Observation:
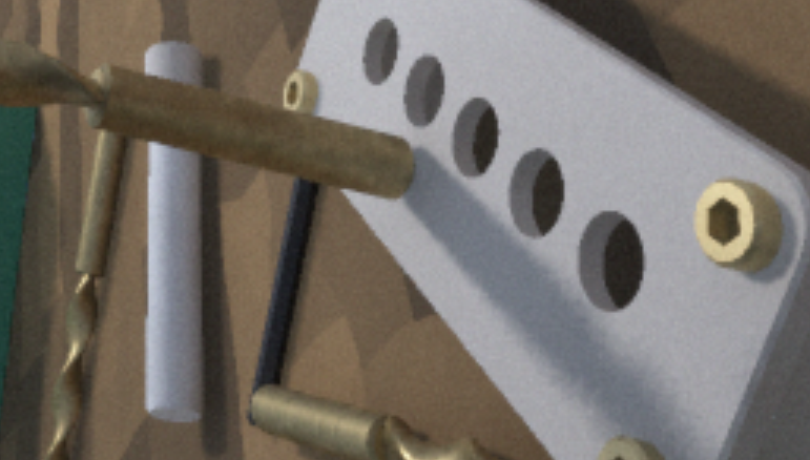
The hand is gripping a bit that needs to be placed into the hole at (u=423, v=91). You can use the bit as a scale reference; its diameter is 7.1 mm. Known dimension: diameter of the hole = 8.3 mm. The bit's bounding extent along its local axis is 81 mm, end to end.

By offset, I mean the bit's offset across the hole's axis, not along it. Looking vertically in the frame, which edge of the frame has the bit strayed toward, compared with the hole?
The bottom edge
